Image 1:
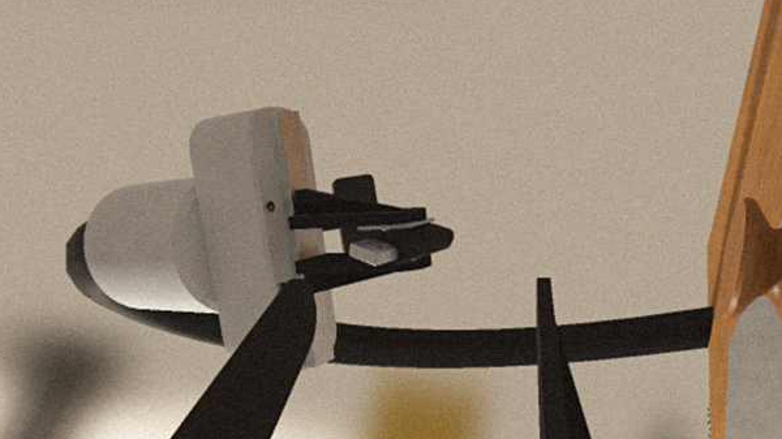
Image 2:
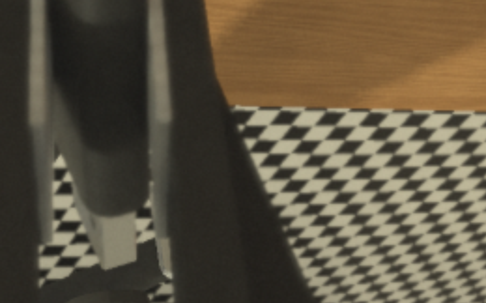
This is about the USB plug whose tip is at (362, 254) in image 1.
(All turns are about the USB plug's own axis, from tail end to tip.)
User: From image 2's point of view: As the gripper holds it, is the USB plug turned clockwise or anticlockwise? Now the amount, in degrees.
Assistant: anticlockwise, 18 deg
